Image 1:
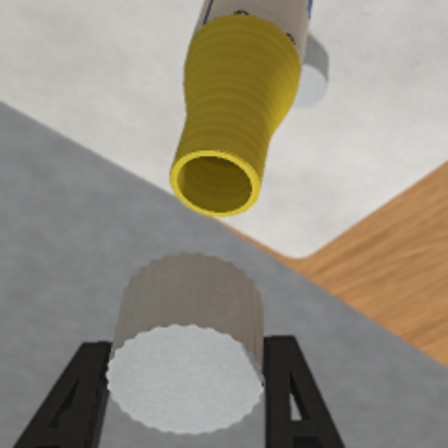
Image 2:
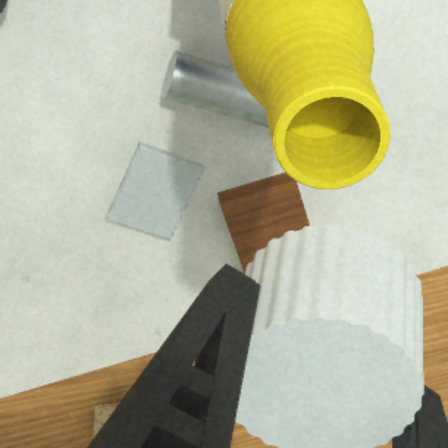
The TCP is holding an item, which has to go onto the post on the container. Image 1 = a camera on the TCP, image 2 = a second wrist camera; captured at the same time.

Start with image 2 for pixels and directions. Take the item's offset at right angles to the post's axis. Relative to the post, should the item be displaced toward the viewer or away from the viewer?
Toward the viewer

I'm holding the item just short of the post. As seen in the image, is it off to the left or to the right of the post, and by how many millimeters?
To the left, 7 mm

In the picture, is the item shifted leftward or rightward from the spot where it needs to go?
It's shifted leftward.

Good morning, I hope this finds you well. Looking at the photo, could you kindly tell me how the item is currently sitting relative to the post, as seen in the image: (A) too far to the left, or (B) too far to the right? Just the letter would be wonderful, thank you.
A

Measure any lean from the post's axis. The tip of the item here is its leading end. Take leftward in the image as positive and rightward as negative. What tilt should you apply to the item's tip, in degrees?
12.9°

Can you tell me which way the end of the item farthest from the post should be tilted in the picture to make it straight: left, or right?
Right

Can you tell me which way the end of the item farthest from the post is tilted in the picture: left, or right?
Left
